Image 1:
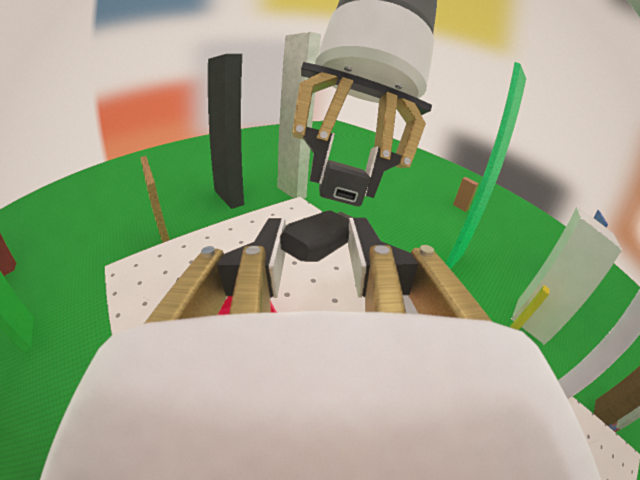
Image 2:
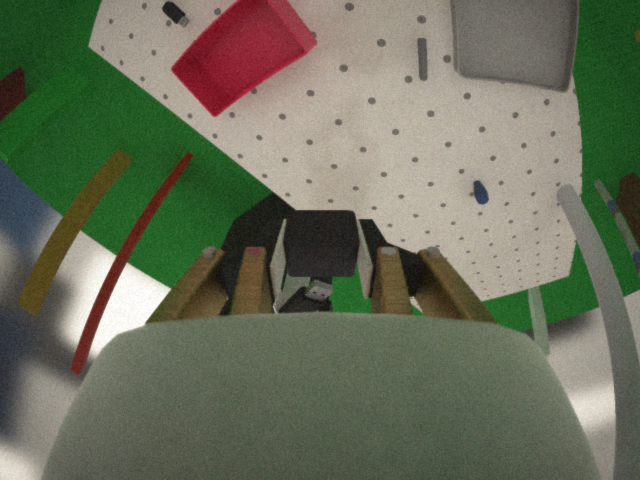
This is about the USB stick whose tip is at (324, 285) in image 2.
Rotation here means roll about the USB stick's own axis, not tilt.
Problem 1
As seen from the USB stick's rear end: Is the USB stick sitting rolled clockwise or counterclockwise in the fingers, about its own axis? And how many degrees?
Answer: clockwise, 19°
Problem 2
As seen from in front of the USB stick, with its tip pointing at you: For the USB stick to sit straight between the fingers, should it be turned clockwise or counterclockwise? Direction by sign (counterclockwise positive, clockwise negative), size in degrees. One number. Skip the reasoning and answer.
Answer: -19
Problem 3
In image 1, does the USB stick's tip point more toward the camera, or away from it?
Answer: away
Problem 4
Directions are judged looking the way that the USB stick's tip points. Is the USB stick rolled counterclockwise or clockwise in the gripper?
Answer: clockwise
